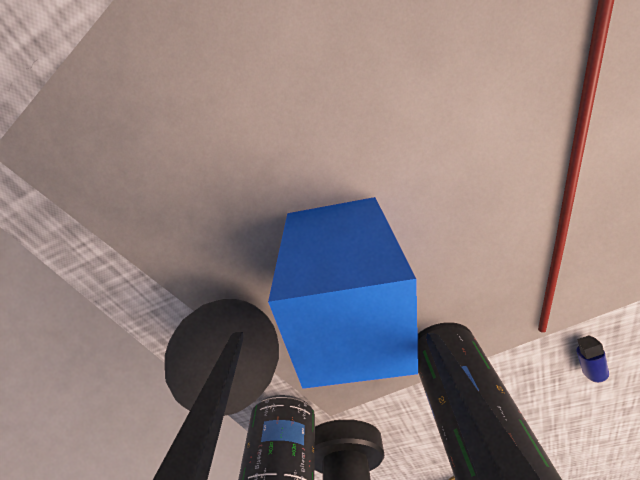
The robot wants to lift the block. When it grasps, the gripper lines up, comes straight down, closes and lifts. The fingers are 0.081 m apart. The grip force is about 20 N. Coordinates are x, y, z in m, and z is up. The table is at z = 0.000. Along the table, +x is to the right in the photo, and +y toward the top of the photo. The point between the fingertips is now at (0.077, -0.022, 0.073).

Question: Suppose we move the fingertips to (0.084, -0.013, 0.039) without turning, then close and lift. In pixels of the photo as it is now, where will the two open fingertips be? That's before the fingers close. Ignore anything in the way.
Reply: (268, 270) and (419, 272)

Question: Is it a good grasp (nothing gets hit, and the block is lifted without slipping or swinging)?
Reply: Yes.
